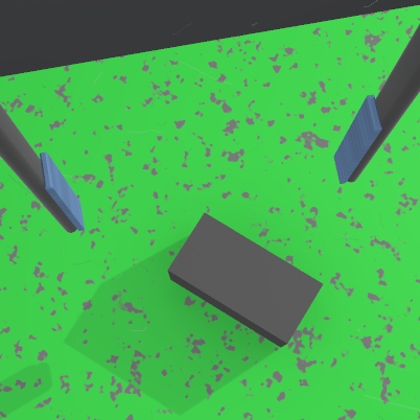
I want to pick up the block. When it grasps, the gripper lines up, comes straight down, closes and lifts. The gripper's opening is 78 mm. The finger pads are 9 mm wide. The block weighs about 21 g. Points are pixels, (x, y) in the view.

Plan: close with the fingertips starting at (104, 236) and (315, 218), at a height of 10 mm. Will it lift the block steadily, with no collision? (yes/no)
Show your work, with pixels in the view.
Way in: clear.
The fingers overlap it by 10 mm from their tips.
They only catch its edge, so the first finger pushes it aside.
Answer: no
